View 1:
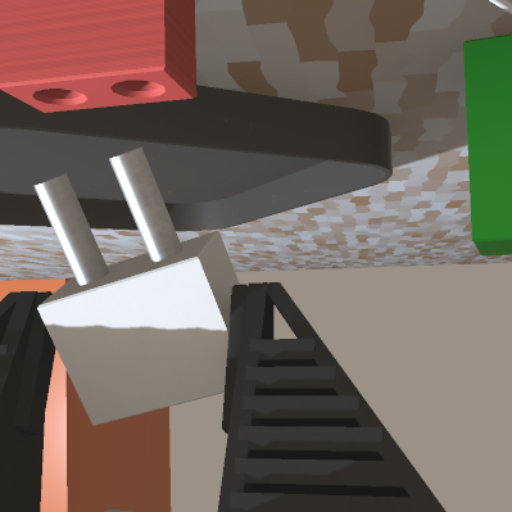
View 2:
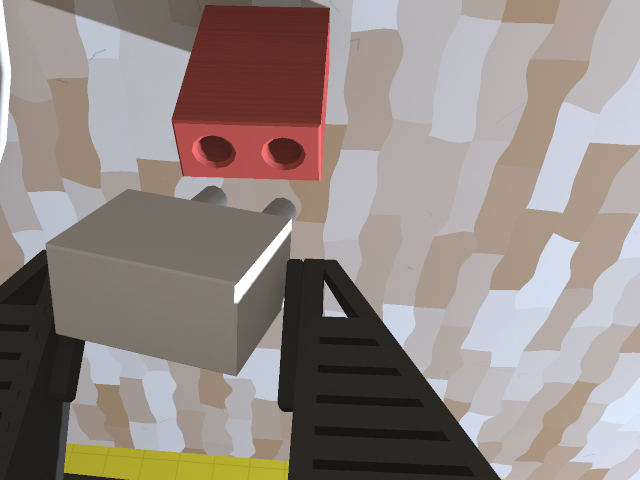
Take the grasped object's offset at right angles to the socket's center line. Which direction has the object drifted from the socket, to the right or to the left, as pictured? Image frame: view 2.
It has drifted to the right.
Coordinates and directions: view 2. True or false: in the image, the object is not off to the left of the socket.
True
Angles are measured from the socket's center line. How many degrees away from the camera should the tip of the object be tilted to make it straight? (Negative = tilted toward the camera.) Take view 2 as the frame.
-20°
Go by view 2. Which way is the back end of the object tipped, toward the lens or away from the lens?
Toward the lens
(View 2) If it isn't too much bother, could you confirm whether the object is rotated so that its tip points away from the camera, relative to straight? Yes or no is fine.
Yes
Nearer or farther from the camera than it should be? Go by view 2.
farther
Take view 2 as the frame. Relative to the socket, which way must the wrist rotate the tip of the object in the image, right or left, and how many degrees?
Left, 18 degrees
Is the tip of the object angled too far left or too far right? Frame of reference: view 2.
Too far right
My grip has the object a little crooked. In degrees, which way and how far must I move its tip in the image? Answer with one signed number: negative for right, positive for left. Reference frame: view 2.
18°
